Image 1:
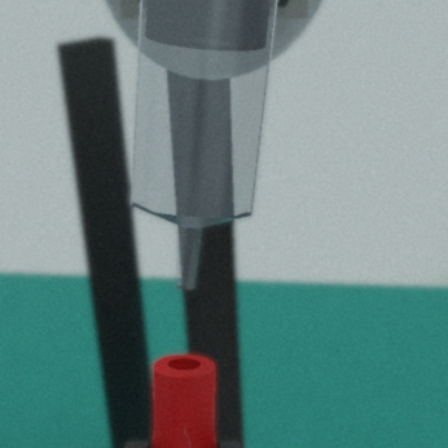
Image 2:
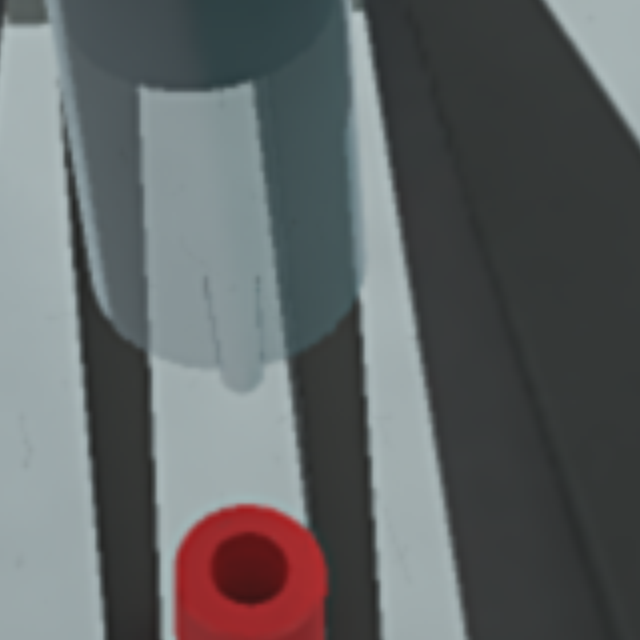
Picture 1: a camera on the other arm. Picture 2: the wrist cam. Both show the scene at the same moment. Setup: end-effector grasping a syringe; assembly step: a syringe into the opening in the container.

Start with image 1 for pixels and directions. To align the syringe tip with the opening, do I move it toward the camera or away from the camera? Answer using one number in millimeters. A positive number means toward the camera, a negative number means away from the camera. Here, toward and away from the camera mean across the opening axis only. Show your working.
Image 1: leading end at (184, 287), opening at (184, 364)
Image 2: leading end at (242, 375), opening at (249, 568)
Let g be the gap along the axis, d the offset away from image 1's camera, and s the offset to the right in image 1
s ≈ 0.2 mm
In image 1 it looks 14.1 mm out along the axis: 0.93 g + 0.35 d = 14.1
In image 2 it looks 14.2 mm out along the axis: 0.57 g - 0.82 d - 0.07 s = 14.2
Solving: g = 17.2 mm, d = -5.4 mm
=> -5.4
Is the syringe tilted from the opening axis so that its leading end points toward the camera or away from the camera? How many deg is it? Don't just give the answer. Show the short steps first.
If it were straight, the syringe would be seen about 76° from end-on
It's seen about 77° from end-on
Its rear end leans 77 - 76 = 1° away from the camera, so its leading end points toward the camera
=> Toward, 1 deg
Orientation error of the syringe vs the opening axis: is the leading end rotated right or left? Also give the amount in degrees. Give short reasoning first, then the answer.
Leading end at (184, 287)
30 mm back along its center line: (199, 114)
If it were straight, that would be at (185, 113)
The difference has a component of 14.3 px right
At about 5.94 px/mm, that's 14.3 / 5.94 = 2.4 mm
Its rear end leans asin(2.4 / 30) = 5° that way, so its leading end points left
=> Left, 5 deg
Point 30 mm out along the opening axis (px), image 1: (184, 213)
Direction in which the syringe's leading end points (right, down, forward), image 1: [-0.08, 0.94, 0.34]
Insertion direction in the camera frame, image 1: [0.00, 0.93, 0.36]
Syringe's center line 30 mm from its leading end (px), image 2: (211, 107)
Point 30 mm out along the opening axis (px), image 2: (250, 317)
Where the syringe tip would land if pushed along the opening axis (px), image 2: (242, 512)
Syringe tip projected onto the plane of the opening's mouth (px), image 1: (184, 373)
